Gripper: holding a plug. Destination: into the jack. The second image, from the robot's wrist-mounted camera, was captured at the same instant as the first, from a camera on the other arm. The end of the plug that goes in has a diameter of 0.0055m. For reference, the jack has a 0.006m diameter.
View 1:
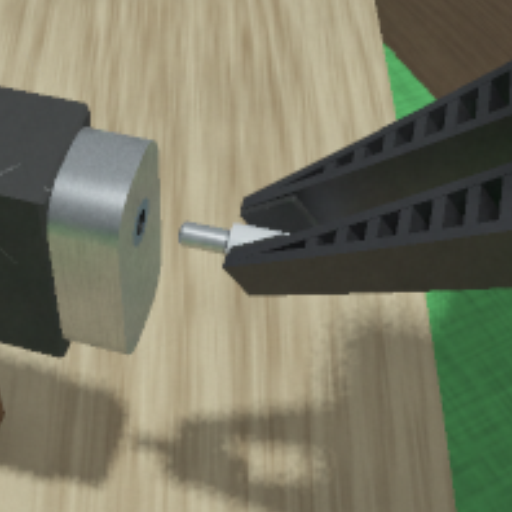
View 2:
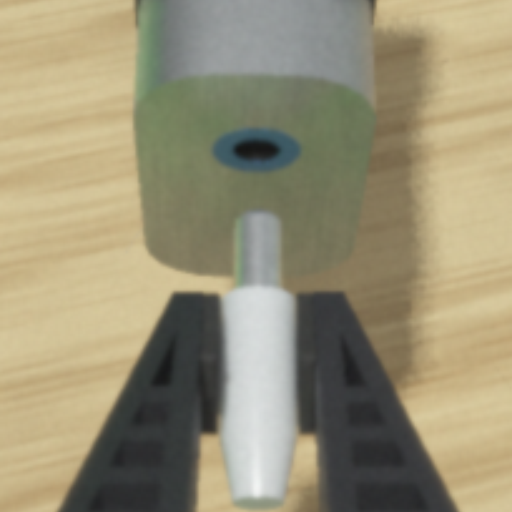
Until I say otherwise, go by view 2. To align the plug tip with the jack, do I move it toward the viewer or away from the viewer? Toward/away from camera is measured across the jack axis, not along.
toward

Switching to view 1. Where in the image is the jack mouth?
[141, 222]

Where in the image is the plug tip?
[180, 232]

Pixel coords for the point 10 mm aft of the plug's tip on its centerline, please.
[226, 242]

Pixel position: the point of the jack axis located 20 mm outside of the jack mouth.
[232, 241]

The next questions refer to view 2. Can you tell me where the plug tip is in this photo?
[258, 217]

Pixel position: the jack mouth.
[256, 150]

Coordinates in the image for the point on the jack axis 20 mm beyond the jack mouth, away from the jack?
[255, 301]

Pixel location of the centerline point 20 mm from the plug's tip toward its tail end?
[258, 375]

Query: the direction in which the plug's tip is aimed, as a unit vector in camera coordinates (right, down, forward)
[0.00, -0.85, 0.52]

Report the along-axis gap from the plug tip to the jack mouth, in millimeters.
8.6

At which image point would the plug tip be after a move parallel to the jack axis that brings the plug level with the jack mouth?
[258, 154]

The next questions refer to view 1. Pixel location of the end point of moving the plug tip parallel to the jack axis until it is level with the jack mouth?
[141, 224]
